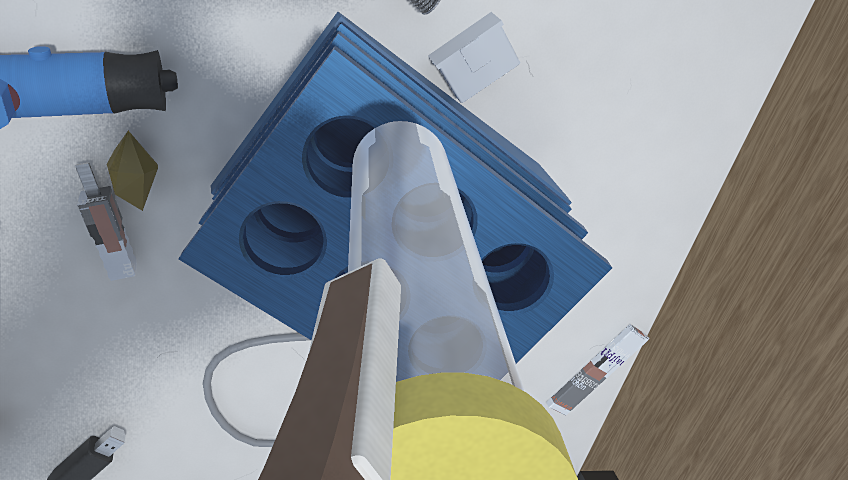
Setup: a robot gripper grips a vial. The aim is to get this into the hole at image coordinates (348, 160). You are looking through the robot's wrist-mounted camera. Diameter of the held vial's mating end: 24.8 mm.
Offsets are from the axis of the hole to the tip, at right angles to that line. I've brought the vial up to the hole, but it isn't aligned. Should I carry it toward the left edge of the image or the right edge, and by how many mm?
The left edge, 14.6 mm

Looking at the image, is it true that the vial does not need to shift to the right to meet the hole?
Yes

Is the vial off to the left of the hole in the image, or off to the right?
It's off to the right.

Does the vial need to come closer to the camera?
No.
